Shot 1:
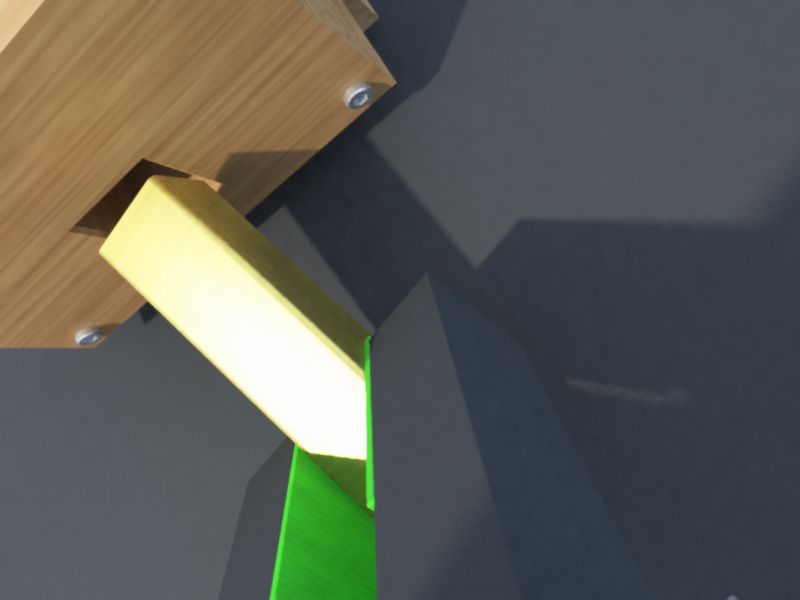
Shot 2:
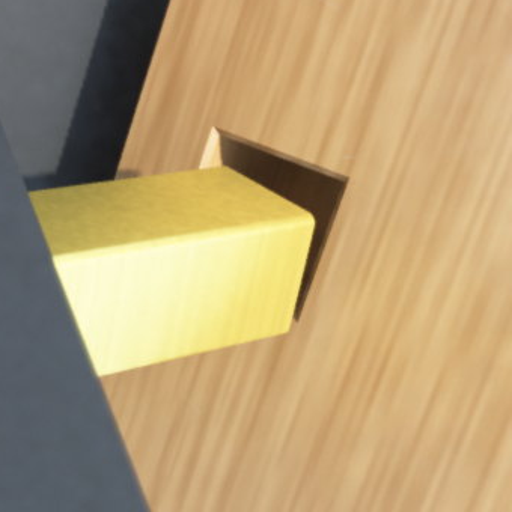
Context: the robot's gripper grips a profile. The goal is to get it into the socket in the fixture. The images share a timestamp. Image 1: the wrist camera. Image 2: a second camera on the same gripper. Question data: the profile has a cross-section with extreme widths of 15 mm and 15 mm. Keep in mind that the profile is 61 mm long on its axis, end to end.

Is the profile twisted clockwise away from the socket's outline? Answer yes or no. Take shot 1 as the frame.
Yes
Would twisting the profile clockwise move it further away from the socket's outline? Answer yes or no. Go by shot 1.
Yes
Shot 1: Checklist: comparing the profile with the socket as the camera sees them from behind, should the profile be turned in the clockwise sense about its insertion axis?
No
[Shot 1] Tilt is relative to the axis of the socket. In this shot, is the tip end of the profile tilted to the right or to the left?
It's tilted to the left.
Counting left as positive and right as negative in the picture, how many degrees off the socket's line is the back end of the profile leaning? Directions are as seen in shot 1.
-19.2°
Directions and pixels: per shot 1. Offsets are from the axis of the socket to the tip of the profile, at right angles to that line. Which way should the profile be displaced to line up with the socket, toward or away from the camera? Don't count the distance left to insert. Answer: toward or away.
away
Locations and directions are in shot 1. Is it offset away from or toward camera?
Toward
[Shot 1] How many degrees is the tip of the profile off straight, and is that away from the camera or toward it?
4.6°, toward the camera
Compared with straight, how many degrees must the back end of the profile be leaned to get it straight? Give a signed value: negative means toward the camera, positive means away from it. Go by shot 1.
-4.6°
